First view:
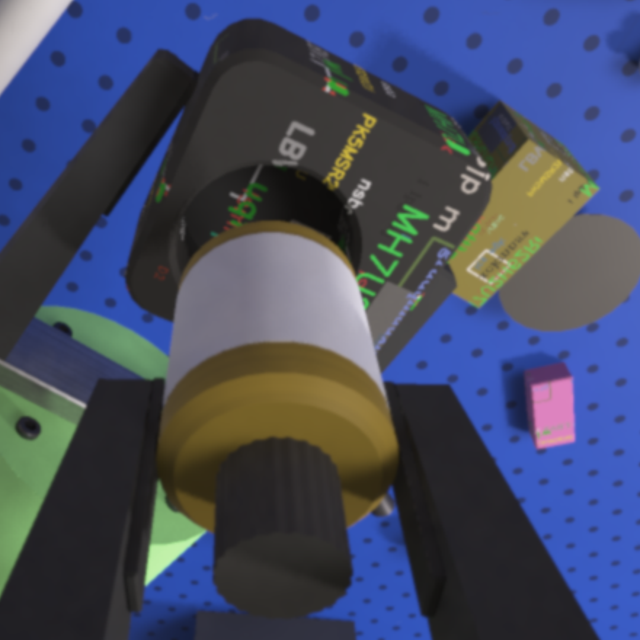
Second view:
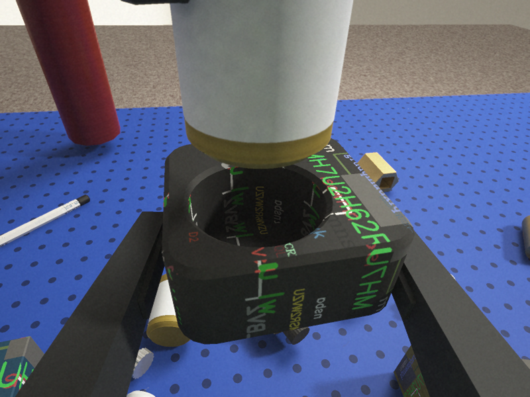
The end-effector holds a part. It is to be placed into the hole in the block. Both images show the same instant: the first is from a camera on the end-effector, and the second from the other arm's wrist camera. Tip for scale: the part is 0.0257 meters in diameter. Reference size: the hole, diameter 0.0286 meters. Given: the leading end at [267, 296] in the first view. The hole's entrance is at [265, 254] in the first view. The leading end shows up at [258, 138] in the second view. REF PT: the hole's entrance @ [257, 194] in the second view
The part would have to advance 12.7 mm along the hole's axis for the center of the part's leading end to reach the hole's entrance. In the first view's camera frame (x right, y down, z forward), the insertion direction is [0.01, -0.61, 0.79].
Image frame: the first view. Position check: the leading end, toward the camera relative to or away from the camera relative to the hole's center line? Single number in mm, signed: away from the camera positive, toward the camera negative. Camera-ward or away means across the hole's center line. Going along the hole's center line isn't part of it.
0.0
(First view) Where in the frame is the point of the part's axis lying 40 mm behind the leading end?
[278, 507]
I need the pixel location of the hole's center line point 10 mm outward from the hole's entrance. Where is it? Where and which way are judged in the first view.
[266, 286]
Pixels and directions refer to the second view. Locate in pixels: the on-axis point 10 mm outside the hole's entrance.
[258, 151]
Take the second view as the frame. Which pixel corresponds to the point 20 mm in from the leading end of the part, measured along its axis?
[260, 13]
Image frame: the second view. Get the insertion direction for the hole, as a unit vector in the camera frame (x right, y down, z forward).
[-0.02, 0.80, 0.59]
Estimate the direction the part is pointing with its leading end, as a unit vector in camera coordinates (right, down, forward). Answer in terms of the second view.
[-0.02, 0.80, 0.59]
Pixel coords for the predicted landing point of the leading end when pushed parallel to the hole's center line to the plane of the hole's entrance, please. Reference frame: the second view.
[257, 194]
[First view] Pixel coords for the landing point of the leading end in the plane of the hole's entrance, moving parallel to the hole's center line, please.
[265, 254]
